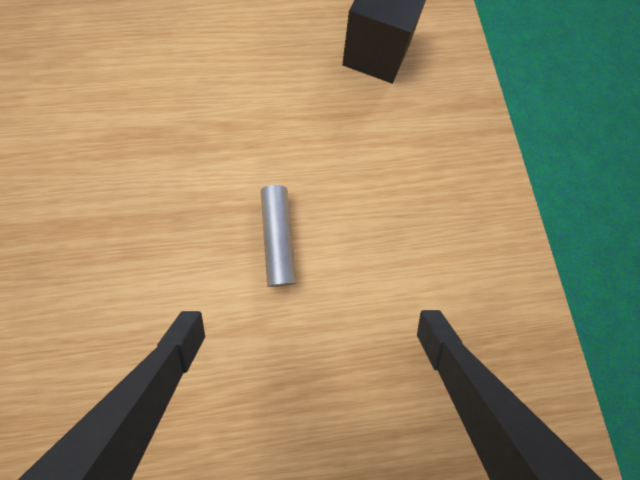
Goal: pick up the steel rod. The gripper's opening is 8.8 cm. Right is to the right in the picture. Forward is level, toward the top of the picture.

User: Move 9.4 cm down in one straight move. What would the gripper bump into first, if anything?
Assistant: The table
